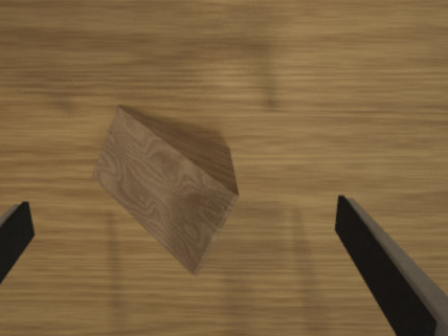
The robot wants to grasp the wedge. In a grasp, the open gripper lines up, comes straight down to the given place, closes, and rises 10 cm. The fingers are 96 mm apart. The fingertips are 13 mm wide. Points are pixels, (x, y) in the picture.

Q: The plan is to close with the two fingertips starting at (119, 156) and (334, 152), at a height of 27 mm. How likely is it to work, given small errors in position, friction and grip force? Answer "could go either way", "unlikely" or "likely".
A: unlikely
